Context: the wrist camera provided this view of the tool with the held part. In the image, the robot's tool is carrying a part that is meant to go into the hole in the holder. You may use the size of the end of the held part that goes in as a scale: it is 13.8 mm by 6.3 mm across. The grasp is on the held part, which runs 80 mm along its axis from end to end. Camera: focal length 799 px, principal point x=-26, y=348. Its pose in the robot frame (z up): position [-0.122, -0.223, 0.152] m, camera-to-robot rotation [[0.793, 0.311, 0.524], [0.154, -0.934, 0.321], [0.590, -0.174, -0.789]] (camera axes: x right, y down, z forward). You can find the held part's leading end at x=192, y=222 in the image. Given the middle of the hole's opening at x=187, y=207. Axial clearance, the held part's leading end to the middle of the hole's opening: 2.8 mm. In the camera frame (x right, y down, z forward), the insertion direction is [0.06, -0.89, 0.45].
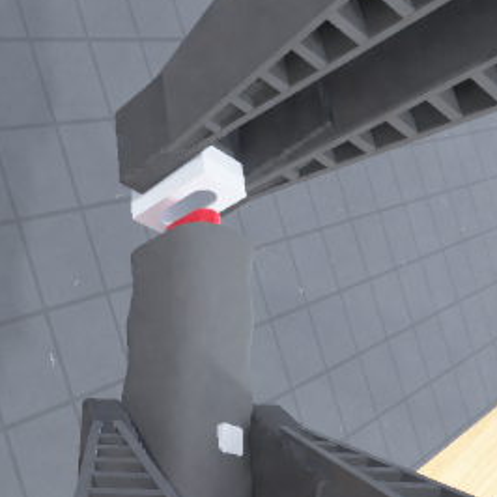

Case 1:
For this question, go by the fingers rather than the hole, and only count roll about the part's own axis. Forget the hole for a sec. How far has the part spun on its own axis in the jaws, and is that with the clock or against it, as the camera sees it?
29 degrees with the clock
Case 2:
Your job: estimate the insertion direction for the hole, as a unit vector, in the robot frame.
[0.00, 0.99, -0.16]
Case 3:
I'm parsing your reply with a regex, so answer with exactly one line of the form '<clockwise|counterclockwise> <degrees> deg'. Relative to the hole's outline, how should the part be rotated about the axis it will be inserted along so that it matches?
clockwise 5 deg
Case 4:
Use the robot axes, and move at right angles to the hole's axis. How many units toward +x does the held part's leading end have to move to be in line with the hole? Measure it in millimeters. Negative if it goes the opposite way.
-2
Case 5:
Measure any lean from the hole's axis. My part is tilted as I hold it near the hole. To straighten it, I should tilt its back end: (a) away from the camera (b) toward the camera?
b
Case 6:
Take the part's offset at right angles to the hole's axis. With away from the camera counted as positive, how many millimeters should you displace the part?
-2 mm
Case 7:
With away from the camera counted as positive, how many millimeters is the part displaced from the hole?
2 mm
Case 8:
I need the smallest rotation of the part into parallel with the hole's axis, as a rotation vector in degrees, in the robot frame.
[-7, 0, 0]
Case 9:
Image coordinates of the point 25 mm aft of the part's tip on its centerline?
x=188, y=330
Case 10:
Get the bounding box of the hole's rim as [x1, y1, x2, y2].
[158, 189, 217, 225]
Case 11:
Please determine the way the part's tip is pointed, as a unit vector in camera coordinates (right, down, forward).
[0.13, -0.92, 0.36]
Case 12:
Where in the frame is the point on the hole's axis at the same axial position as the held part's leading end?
x=188, y=218
